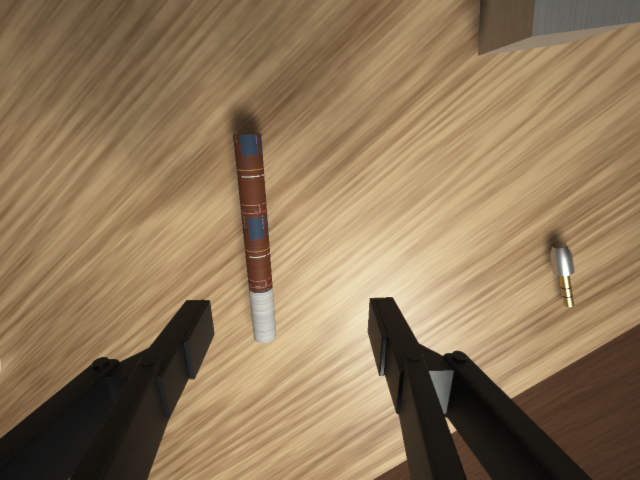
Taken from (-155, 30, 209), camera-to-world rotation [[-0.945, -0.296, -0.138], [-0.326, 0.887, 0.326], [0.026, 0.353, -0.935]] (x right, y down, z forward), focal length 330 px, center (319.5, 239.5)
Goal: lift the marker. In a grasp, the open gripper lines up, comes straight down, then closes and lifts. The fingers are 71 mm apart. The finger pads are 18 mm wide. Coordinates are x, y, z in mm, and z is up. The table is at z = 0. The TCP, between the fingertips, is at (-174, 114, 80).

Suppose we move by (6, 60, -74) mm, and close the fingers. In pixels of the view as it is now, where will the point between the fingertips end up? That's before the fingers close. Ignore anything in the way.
(264, 323)

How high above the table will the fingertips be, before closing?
6 mm

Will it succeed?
Yes

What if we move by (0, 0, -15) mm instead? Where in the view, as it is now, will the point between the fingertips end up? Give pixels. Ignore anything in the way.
(292, 298)

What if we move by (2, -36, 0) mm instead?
(311, 244)
